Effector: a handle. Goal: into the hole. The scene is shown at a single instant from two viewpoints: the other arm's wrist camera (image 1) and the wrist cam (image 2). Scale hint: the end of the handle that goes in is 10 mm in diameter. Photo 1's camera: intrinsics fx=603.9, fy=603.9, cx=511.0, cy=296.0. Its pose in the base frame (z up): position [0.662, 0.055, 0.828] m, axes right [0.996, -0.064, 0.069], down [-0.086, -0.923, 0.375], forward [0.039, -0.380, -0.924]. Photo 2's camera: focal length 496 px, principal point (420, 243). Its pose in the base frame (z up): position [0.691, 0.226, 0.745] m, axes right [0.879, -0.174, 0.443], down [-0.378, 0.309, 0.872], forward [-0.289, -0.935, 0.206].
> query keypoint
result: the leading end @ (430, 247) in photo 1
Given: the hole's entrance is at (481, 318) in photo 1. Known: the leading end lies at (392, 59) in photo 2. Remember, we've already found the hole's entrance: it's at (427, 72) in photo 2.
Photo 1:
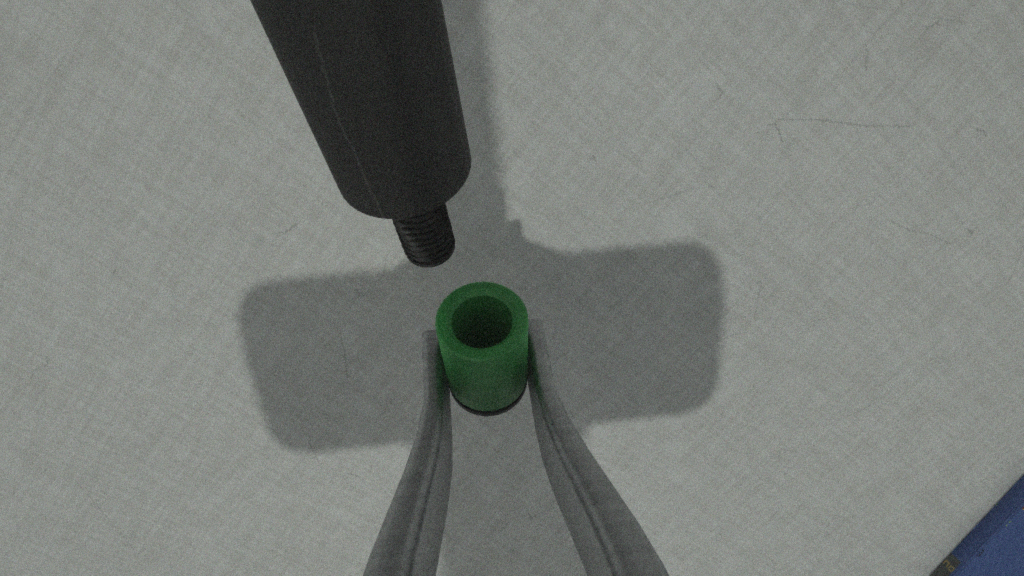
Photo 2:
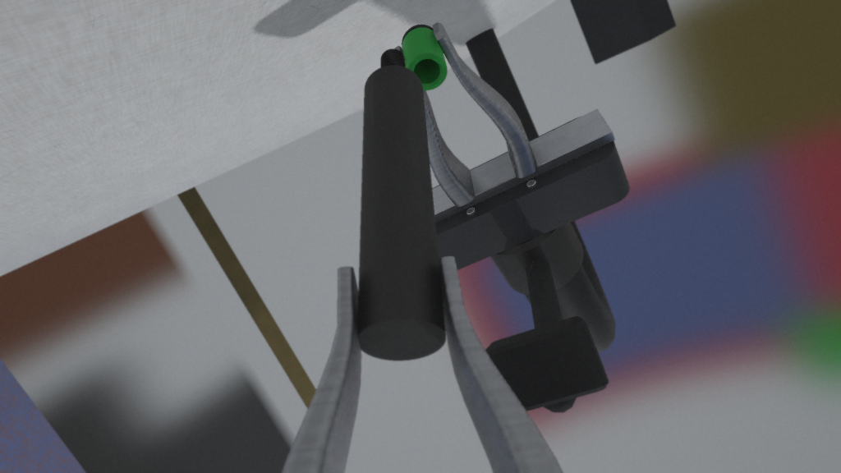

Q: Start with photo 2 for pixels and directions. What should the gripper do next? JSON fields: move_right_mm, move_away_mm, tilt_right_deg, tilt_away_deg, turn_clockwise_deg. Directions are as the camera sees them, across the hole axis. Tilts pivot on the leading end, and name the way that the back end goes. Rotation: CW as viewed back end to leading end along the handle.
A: {"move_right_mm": 12.9, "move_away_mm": 10.9, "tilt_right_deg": 3, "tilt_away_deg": -2, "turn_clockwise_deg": 0}
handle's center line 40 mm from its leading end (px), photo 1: (373, 71)
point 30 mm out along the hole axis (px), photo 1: (469, 210)
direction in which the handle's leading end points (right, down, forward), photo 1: [0.08, 0.53, 0.84]
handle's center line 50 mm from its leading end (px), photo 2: (395, 140)
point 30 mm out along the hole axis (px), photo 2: (436, 114)
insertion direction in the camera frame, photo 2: [-0.11, -0.75, 0.65]
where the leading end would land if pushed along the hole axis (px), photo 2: (392, 54)
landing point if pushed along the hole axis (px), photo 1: (432, 259)
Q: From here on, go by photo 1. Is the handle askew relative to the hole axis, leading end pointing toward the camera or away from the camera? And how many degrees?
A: away, 0.2°
